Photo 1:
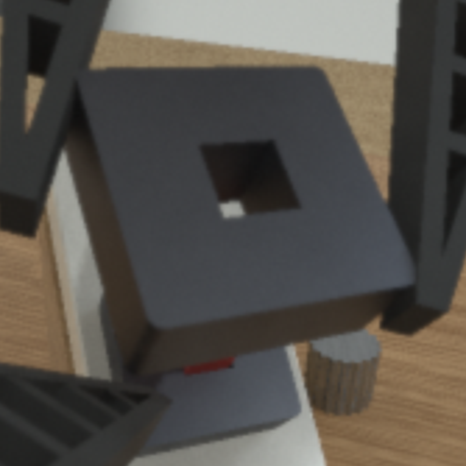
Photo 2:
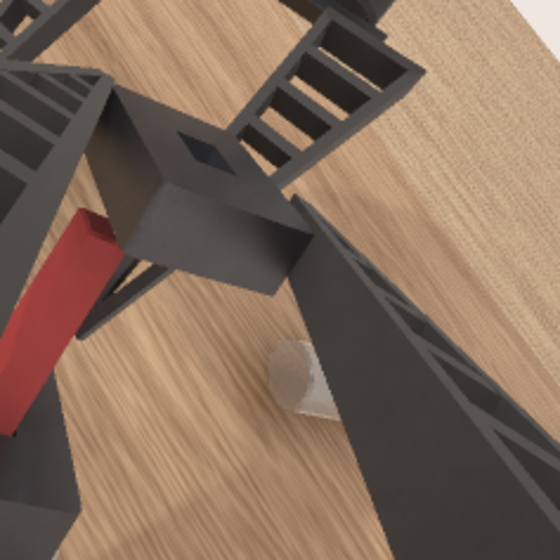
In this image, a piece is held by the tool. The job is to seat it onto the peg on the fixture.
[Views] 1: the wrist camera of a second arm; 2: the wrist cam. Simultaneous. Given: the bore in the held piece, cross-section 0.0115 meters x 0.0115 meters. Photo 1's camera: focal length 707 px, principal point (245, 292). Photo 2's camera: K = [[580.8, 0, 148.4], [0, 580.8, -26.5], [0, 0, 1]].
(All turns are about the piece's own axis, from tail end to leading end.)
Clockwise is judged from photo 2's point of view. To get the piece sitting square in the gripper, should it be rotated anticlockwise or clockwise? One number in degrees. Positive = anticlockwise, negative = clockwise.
-26

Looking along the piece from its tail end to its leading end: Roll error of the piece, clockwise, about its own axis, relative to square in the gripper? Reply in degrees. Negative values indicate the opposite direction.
-26

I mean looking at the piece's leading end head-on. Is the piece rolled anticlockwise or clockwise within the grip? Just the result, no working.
clockwise

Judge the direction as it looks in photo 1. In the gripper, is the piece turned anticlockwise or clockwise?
anticlockwise
